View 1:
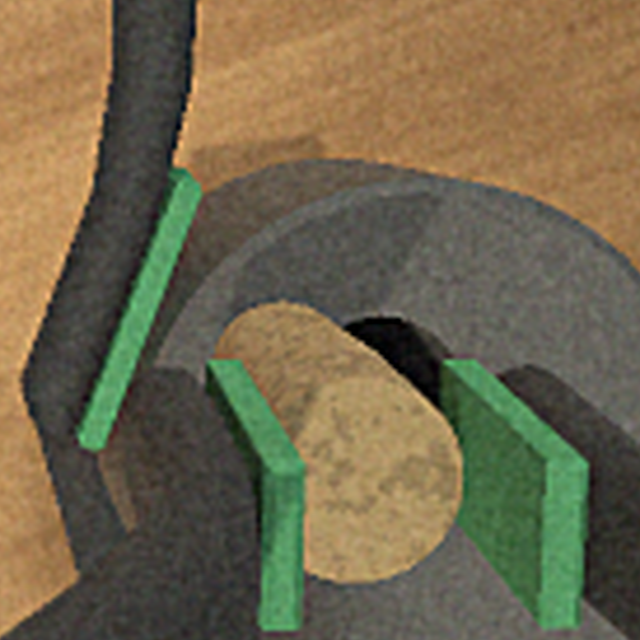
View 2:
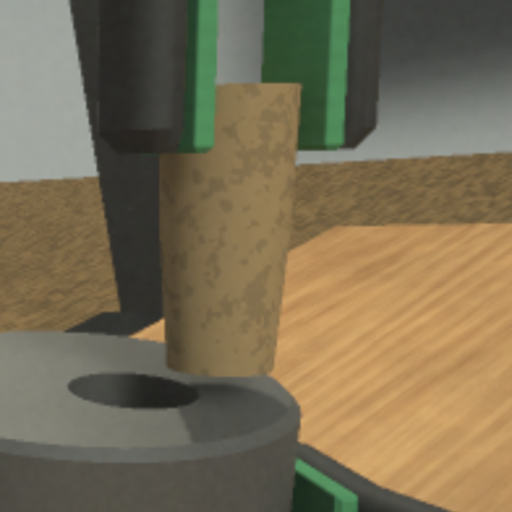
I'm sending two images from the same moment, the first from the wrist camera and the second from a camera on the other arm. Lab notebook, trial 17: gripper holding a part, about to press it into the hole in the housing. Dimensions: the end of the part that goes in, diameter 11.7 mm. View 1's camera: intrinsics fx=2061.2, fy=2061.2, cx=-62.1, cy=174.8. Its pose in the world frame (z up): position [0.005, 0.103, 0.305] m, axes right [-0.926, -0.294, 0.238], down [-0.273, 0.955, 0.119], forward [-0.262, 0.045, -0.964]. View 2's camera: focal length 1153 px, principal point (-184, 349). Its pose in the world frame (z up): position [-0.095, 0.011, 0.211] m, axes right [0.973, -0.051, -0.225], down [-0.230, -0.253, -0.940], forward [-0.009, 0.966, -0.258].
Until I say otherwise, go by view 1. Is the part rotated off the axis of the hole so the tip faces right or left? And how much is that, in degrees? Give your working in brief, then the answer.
Tip at (279, 369)
20 mm back along its center line: (336, 449)
If it were straight, that would be at (341, 417)
The difference has a component of 4.7 px left
At about 16.28 px/mm, that's 4.7 / 16.28 = 0.3 mm
Its back end leans asin(0.3 / 20) = 1° that way, so its tip points right
Answer: right, 1 deg
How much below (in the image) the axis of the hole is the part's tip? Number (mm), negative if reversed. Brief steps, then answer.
Tip at (279, 369), hole at (380, 401)
Gap along the axis ≈ 2.2 mm
Pushed straight in, it lands at (274, 364)
Its miss has a component of 37.5 px toward the top of the picture
Scale that way ≈ 13.81 px/mm
Offset = 37.5 / 13.81 = 2.7 mm
Answer: -2.7
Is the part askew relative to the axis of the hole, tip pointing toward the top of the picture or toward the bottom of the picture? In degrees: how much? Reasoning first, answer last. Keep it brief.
Tip at (279, 369)
20 mm back along its center line: (336, 449)
If it were straight, that would be at (341, 417)
The difference has a component of 32.3 px toward the bottom of the picture
At about 16.22 px/mm, that's 32.3 / 16.22 = 2.0 mm
Its back end leans asin(2.0 / 20) = 6° that way, so its tip points toward the top of the picture
Answer: up, 6 deg
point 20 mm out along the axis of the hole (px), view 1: (456, 454)
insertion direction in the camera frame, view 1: [-0.02, -0.05, 1.00]
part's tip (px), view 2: (219, 367)
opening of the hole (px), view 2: (132, 390)
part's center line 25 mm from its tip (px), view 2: (228, 103)
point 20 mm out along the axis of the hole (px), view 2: (147, 182)
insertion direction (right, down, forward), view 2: [0.00, 0.97, 0.25]
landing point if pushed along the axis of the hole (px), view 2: (217, 389)
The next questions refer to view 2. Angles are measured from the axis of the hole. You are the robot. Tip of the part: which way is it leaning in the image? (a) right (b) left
a
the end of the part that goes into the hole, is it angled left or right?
right
